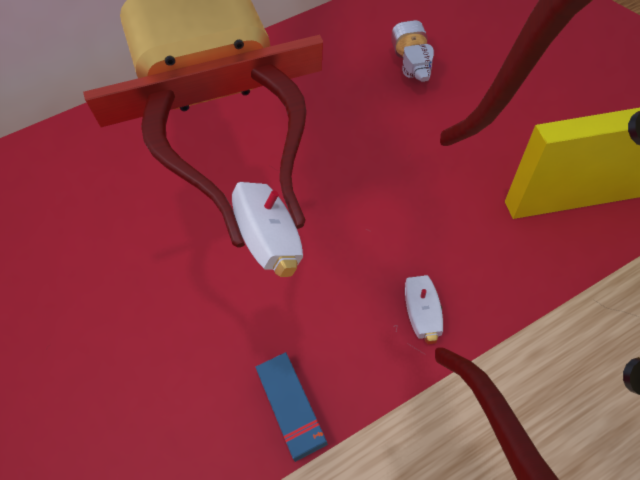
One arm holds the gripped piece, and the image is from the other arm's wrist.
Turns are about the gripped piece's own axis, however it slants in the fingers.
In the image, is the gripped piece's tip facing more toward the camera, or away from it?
toward
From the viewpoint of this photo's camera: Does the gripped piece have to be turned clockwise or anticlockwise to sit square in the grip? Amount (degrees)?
31 degrees anticlockwise
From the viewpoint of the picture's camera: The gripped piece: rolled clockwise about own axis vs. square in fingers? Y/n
yes
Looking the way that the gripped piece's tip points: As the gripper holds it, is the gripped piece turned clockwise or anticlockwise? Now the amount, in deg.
31 degrees anticlockwise
